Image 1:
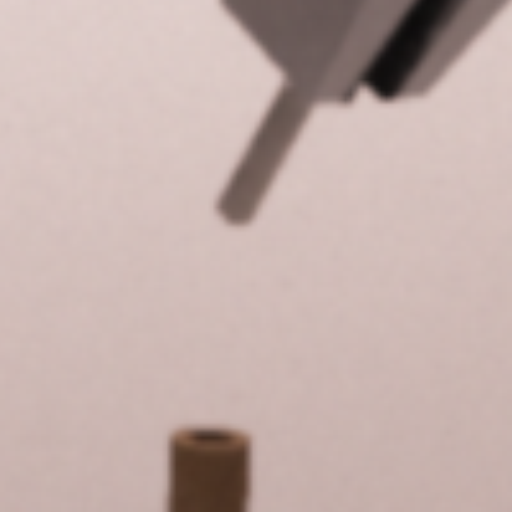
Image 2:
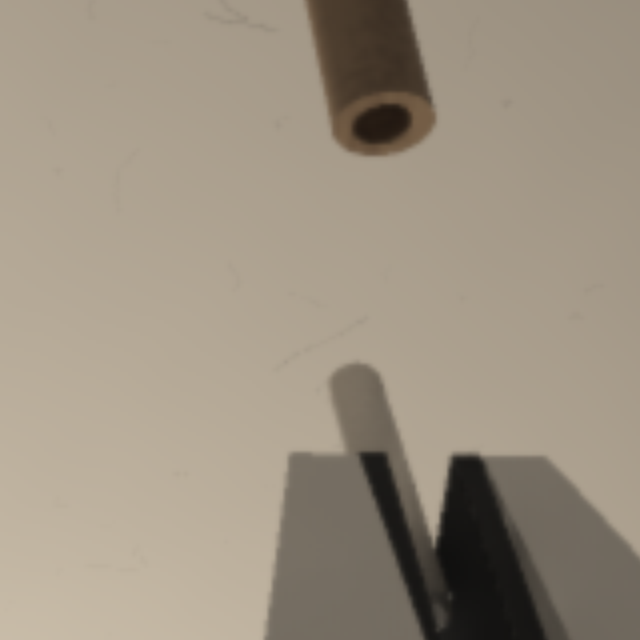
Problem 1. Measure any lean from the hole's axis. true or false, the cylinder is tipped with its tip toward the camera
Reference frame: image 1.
false
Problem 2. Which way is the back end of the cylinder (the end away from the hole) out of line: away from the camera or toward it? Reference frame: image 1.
Toward it
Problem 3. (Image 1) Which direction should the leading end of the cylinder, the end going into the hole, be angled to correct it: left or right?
right
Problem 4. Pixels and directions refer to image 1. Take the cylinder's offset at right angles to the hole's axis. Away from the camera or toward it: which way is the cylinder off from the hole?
away
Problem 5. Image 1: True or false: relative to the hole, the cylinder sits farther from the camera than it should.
True
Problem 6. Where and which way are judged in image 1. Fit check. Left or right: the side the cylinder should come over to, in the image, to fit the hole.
Left
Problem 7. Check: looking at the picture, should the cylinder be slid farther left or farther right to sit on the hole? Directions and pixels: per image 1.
Farther left
